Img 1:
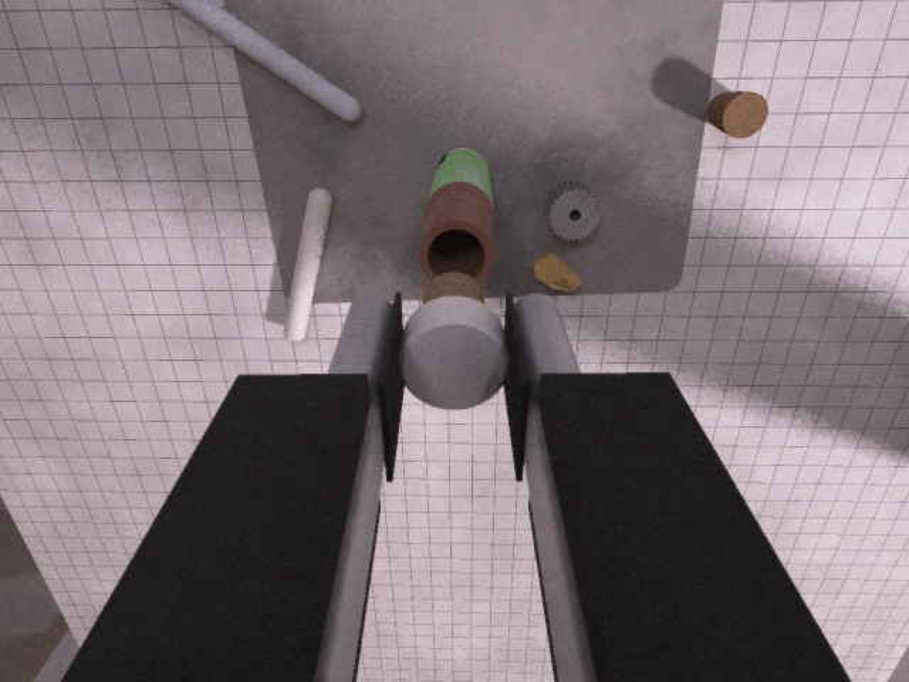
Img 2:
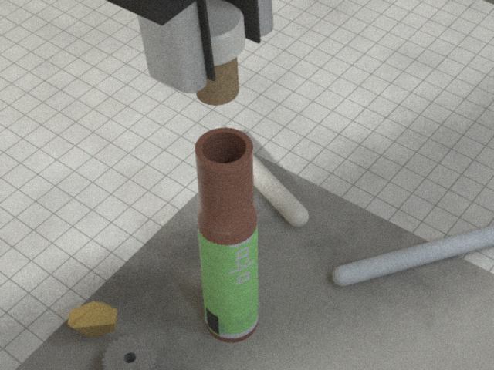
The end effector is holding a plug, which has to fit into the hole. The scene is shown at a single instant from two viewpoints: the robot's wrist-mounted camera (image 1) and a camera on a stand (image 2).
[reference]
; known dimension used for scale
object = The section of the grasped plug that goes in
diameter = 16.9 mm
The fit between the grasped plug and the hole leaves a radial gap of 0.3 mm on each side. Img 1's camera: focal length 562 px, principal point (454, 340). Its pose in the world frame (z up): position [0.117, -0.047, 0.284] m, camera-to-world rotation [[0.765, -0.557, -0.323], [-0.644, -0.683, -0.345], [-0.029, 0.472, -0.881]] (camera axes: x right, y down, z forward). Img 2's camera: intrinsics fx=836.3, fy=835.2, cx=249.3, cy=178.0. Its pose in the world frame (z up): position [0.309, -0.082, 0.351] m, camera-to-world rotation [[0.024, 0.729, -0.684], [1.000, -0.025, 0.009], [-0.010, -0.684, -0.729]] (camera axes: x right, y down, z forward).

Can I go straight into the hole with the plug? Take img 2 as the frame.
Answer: Not yet. Swing the plug's rear end 3.3° to the right, pivoting on its tip. Shift the plug 1.4 mm to the right and 1.2 mm toward the viewer. Then guide it straight in.

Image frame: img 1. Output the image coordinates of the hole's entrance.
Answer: (456, 257)

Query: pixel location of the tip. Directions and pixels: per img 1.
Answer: (453, 300)

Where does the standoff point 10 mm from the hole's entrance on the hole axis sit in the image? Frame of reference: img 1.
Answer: (455, 268)

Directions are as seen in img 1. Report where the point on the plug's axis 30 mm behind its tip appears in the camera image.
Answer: (453, 362)

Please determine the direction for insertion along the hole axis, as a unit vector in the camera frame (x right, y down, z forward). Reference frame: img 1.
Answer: [0.03, -0.47, 0.88]

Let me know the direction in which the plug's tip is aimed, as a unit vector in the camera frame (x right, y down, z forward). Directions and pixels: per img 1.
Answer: [0.00, -0.51, 0.86]

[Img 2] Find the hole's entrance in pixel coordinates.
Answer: (223, 147)

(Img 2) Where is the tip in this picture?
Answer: (217, 91)

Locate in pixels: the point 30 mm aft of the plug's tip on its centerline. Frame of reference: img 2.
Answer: (209, 24)

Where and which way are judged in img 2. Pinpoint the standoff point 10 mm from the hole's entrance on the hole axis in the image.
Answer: (223, 128)

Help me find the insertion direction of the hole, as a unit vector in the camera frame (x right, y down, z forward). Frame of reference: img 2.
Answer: [0.01, 0.68, 0.73]

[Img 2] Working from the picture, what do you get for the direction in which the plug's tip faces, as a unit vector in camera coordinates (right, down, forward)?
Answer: [0.07, 0.69, 0.72]

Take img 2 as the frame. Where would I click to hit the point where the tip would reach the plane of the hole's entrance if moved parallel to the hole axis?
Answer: (220, 145)

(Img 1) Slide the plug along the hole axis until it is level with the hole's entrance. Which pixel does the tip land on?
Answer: (456, 262)

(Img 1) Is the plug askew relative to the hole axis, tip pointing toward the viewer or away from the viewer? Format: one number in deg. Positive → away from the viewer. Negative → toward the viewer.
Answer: -2.6
